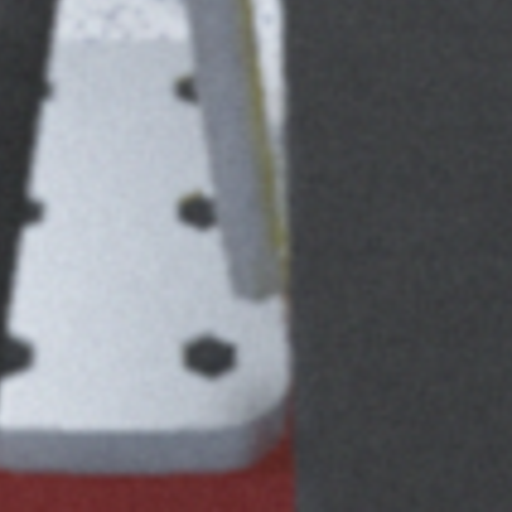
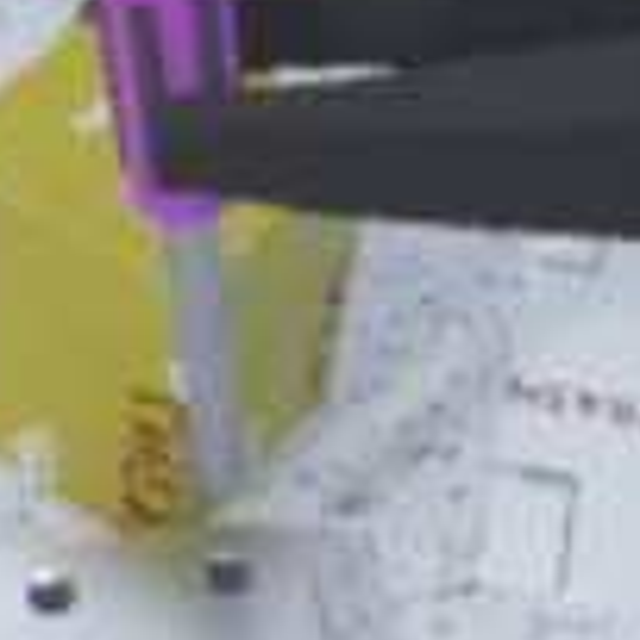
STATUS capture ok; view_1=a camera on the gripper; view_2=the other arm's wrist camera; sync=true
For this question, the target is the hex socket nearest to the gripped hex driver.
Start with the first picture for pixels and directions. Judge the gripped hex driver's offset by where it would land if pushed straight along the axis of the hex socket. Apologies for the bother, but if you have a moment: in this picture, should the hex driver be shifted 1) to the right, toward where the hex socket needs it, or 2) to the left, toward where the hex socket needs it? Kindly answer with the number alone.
2

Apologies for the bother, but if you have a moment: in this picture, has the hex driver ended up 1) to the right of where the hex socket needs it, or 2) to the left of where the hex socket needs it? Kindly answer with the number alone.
1

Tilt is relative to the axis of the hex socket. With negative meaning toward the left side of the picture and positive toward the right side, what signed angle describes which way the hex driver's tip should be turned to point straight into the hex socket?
-5.3°

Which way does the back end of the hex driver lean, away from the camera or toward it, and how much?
Away from the camera, 4.1 degrees.
